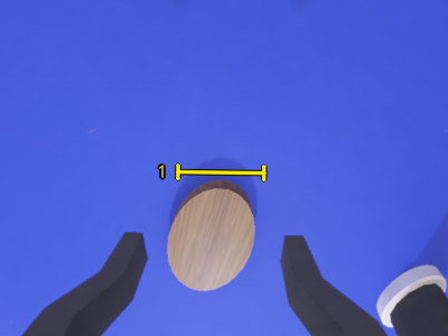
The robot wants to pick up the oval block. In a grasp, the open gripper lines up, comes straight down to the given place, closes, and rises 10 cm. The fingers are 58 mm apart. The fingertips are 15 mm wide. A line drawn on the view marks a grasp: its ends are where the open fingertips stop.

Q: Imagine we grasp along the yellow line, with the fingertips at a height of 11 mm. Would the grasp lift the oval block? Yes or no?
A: No
